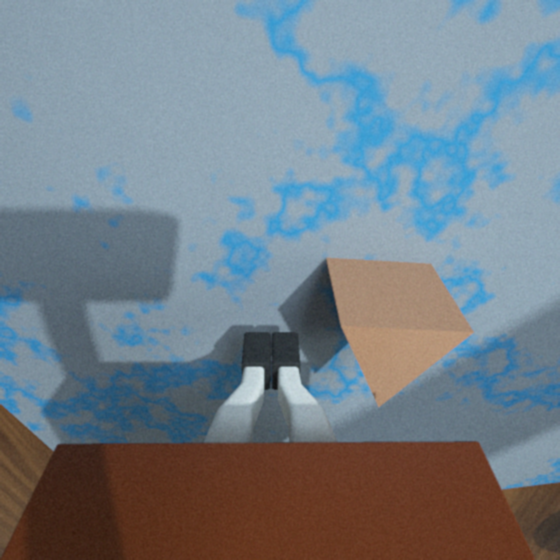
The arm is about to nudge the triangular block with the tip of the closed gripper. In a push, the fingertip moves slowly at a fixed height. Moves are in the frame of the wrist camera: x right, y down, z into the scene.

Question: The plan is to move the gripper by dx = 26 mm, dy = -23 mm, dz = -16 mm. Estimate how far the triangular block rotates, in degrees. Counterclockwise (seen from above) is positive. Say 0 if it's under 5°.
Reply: -44

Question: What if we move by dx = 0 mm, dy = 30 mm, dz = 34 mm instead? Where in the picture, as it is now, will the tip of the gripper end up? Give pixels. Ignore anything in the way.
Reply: (272, 398)
